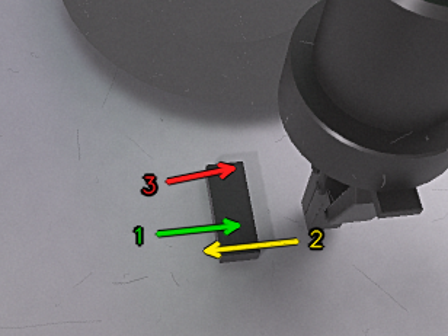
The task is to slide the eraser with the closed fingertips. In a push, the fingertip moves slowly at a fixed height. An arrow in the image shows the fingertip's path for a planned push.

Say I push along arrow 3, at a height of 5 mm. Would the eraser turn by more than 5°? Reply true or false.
true
